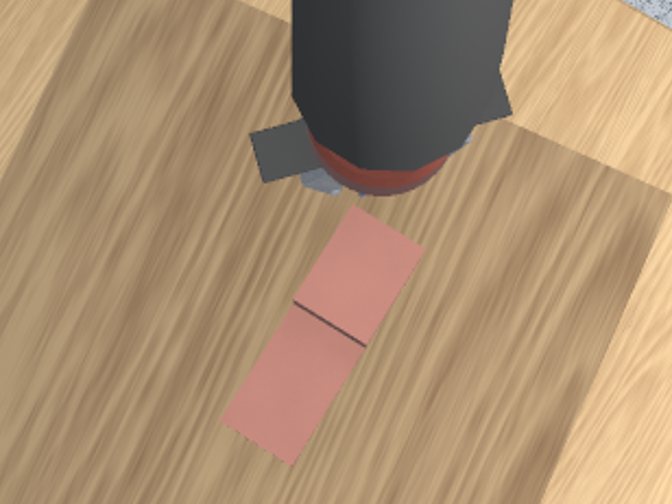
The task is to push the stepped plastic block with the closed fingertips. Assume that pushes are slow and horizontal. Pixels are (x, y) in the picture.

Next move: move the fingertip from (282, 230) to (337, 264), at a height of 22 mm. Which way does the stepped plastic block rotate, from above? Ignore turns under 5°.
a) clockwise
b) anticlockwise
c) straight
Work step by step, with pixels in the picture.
In the picture, it goes mostly right.
The center of mass is at (333, 318).
The push's line passes above the center of mass.
Pushing right, above the center of mass, turns it clockwise.
Answer: a
